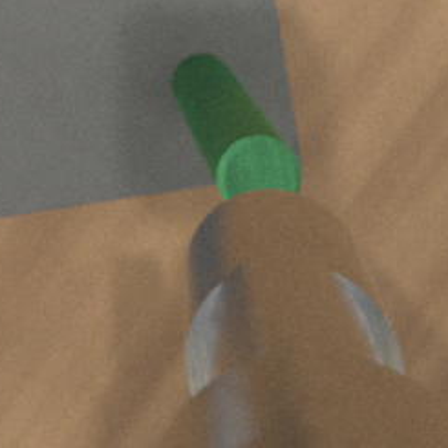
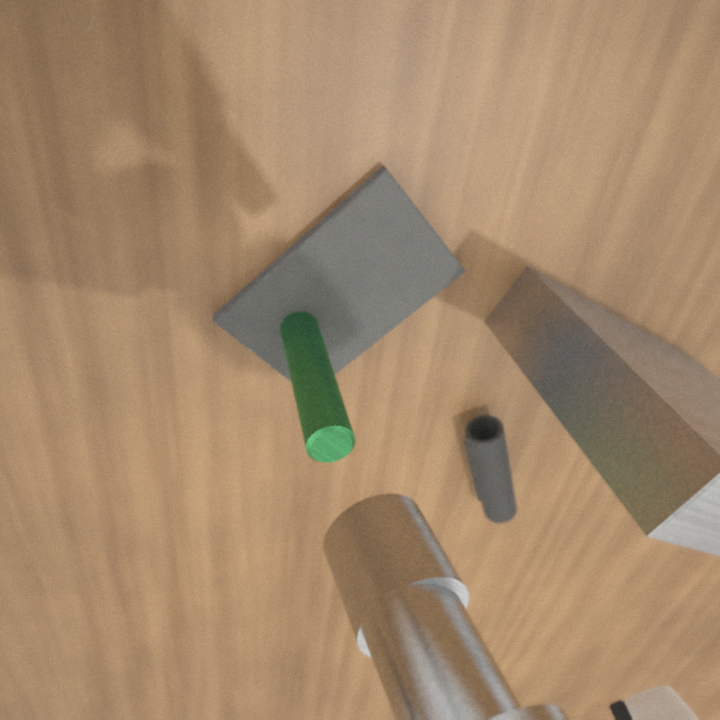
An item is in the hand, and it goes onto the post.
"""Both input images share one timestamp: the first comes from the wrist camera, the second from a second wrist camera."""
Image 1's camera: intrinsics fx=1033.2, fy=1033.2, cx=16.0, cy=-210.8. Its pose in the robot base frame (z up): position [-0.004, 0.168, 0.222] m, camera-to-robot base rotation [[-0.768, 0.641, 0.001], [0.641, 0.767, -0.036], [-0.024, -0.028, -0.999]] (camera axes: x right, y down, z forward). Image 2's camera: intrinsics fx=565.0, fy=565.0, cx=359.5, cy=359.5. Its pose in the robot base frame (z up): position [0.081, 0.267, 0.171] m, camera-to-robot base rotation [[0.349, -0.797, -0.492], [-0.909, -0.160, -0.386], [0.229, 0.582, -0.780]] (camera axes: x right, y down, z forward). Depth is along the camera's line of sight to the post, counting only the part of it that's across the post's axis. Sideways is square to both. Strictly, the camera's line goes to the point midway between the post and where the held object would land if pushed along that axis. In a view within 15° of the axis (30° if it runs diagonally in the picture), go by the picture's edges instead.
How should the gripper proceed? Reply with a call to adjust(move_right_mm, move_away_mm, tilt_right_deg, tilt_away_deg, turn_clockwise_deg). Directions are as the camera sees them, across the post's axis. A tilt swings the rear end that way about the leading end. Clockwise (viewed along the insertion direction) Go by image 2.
adjust(-3.2, 2.6, -7, 3, 0)
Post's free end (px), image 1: (260, 180)
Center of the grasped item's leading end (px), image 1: (274, 277)
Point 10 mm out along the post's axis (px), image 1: (278, 209)
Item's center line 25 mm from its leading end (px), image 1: (302, 413)
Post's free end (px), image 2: (331, 447)
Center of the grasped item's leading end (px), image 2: (372, 531)
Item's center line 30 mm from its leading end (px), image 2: (450, 695)
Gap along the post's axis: 25.4 mm
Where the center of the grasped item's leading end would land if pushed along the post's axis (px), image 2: (343, 434)
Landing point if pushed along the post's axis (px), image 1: (230, 191)
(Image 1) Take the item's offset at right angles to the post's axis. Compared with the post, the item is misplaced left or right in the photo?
Left
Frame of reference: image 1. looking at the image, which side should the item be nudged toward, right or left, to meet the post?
right
